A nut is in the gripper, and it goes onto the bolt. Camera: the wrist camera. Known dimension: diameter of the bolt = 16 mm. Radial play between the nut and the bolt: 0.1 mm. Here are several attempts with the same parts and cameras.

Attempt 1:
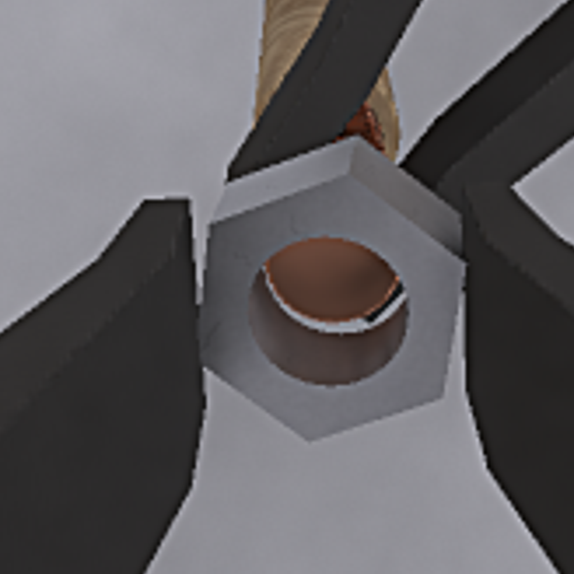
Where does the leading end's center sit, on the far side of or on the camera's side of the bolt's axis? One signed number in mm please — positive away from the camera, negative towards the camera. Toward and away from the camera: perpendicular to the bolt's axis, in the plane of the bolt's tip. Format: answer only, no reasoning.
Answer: -1.5
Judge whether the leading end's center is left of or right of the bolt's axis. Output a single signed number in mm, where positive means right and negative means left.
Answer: +0.5
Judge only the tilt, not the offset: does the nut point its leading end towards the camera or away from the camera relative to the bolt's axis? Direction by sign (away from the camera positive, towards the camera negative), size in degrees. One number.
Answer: -1
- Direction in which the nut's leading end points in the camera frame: [0.05, -0.38, 0.92]
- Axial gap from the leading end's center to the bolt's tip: 5.4 mm

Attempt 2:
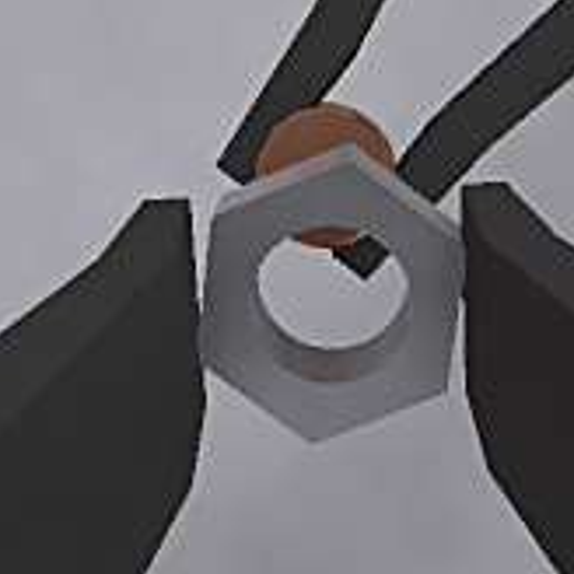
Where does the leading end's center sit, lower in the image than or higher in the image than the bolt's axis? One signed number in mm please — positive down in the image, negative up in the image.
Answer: +10.6
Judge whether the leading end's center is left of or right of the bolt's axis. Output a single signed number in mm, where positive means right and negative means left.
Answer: +0.7
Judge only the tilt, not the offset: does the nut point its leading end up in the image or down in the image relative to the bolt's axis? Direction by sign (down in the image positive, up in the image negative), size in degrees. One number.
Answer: -9
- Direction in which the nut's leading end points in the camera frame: [-0.01, -0.24, 0.97]
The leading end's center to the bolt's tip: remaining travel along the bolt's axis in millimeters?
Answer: Can't tell exactly when looking along the axis: about 0 to 18 mm. A look from the side would settle it.

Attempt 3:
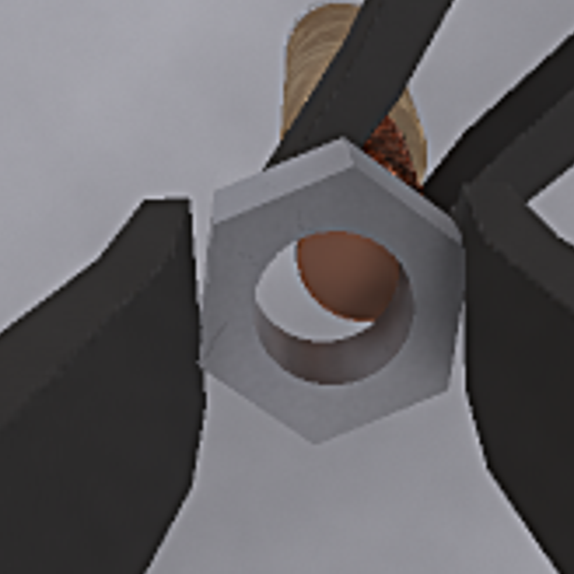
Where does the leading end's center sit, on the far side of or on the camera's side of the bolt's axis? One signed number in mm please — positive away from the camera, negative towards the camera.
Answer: +0.1
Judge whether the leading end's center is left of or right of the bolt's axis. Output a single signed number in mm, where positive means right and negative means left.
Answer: -4.8
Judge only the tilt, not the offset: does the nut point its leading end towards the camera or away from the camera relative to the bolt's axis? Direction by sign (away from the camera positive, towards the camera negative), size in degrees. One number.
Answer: -1
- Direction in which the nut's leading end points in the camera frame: [-0.10, -0.31, 0.94]
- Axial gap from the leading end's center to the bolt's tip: 3.2 mm

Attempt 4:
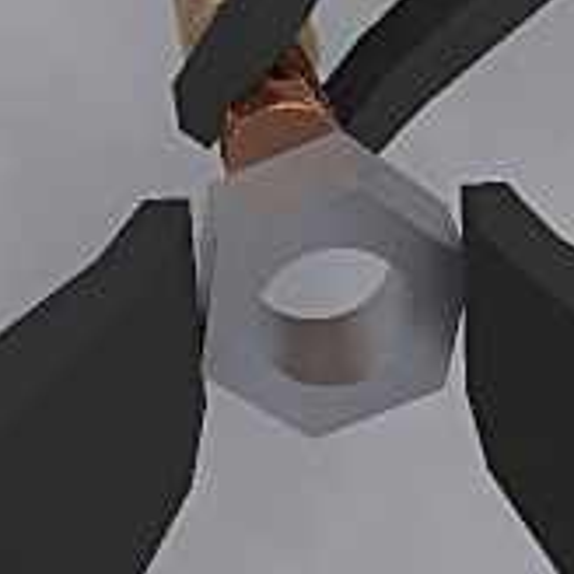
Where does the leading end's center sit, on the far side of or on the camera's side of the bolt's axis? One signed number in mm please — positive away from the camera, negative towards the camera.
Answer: 0.0
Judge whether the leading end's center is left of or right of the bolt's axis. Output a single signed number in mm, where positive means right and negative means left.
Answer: +0.1
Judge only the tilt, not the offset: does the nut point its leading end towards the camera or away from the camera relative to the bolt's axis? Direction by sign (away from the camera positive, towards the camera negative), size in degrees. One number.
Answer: -7
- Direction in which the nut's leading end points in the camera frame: [-0.16, -0.51, 0.85]
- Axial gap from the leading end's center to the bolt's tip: 30.8 mm

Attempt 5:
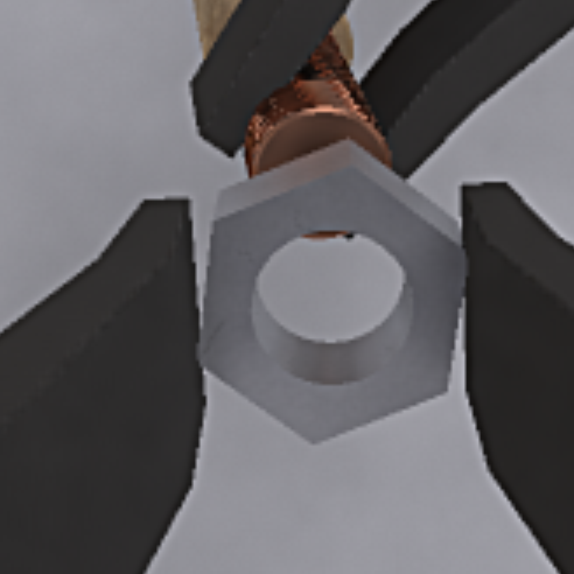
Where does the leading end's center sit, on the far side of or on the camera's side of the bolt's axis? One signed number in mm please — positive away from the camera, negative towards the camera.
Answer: +8.3
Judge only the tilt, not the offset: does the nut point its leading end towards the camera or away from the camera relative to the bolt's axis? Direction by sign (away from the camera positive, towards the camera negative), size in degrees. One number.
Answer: +8
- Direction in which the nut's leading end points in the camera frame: [-0.04, -0.30, 0.95]
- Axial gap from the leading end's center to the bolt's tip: 6.6 mm

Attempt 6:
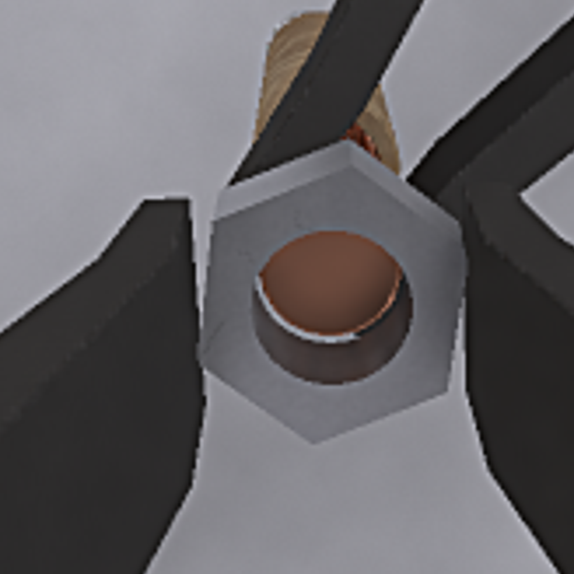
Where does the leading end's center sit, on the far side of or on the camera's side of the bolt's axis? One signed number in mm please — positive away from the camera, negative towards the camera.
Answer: +0.1
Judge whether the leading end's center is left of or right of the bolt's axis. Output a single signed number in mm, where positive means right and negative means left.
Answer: -0.1
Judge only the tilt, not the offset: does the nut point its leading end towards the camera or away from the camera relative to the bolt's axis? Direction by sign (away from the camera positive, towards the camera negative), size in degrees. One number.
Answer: 0
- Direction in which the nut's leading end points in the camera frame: [-0.04, -0.30, 0.95]
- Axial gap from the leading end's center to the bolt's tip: 0.2 mm

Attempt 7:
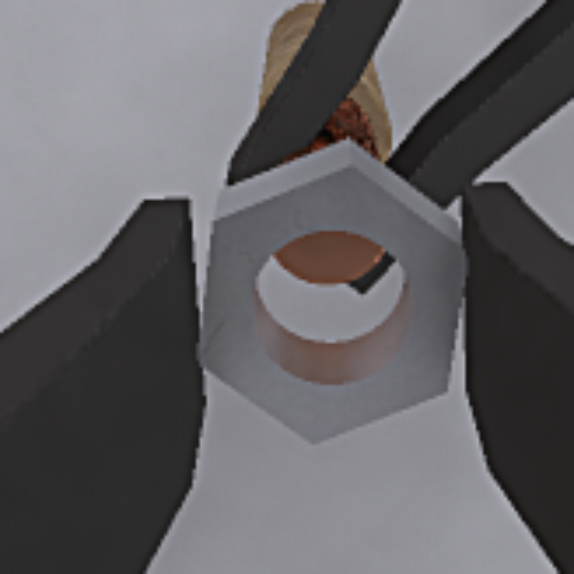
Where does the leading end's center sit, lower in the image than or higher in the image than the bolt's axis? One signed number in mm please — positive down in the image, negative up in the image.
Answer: 0.0
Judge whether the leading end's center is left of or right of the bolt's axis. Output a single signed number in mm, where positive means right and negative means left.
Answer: 0.0
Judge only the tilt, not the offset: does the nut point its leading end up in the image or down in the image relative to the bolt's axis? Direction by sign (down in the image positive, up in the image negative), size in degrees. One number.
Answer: 0
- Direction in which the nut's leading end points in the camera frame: [-0.04, -0.30, 0.95]
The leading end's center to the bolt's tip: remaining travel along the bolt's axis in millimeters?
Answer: Can't tell exactly when looking along the axis: about 15 to 35 mm. A look from the side would settle it.

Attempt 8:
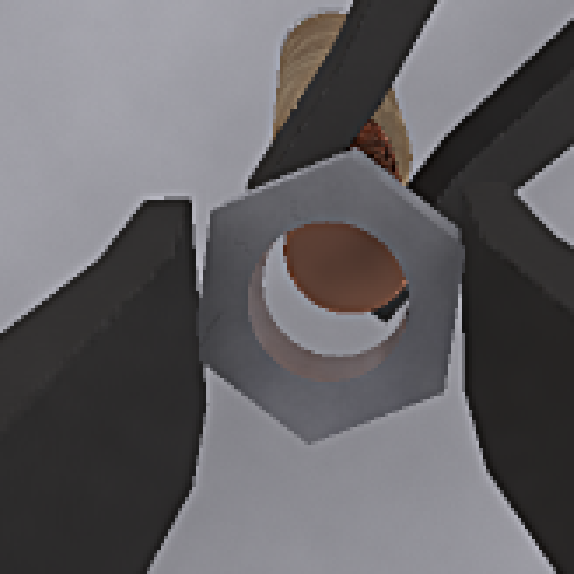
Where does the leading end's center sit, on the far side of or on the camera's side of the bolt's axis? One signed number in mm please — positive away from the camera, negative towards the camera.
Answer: -0.5
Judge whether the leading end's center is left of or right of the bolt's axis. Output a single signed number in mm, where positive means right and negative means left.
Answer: -1.8
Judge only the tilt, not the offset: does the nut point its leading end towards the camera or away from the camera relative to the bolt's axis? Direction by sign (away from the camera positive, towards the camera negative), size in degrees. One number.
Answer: +9
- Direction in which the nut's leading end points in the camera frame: [0.04, -0.16, 0.99]
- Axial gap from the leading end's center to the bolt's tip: 13.6 mm
